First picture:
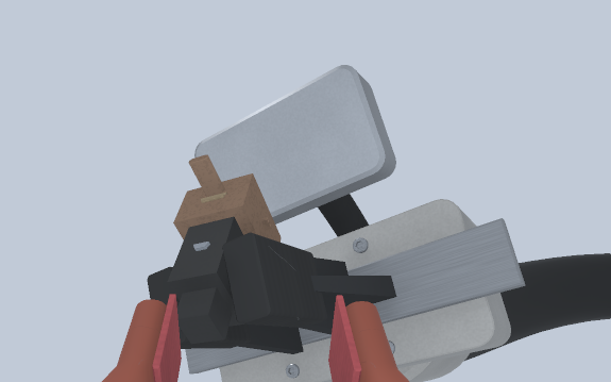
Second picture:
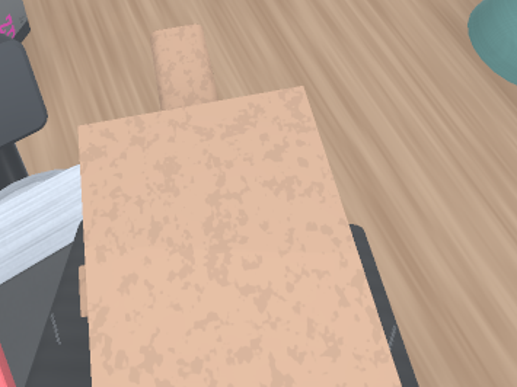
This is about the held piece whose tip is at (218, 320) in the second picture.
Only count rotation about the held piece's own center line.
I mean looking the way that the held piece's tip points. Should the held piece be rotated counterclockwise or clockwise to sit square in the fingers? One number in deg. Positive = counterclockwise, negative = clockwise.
-12
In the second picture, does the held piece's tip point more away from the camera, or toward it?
Away
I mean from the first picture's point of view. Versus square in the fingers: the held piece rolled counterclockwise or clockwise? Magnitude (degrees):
Clockwise, 12°
